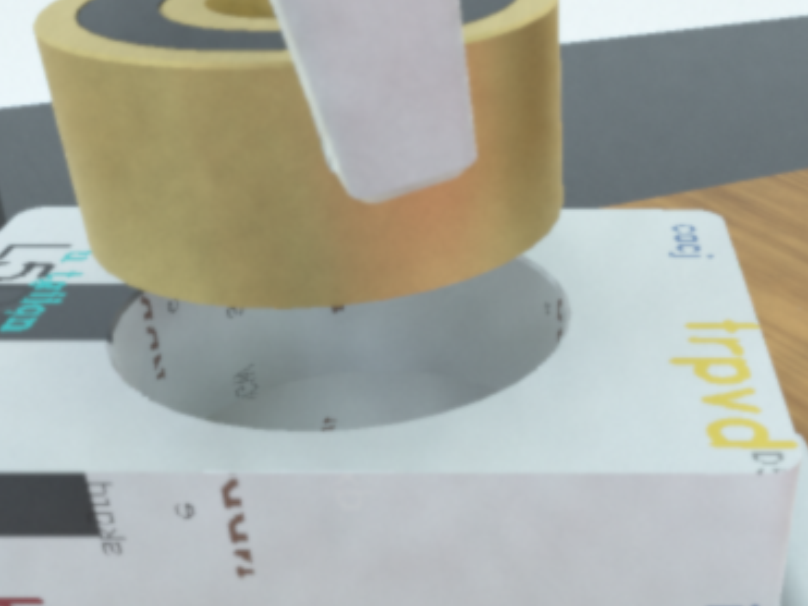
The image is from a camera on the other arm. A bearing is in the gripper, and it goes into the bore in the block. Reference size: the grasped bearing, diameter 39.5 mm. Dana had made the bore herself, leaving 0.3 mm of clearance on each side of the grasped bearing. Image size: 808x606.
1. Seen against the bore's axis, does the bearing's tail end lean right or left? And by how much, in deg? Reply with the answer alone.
1° left

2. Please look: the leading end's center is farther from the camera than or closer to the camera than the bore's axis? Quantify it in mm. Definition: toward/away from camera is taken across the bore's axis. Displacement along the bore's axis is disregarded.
0 mm

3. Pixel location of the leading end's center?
[331, 207]

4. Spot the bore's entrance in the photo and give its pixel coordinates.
[344, 311]

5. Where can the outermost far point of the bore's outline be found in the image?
[335, 228]

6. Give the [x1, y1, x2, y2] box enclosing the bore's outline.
[112, 227, 564, 427]

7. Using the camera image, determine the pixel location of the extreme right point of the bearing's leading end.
[557, 187]

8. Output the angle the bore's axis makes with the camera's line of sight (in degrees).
64

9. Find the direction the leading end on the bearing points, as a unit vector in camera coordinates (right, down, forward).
[0.02, 0.83, 0.55]

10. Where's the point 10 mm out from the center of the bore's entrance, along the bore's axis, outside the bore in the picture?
[333, 205]

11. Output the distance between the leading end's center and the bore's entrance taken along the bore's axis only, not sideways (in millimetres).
10

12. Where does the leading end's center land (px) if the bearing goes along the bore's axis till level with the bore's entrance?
[342, 311]
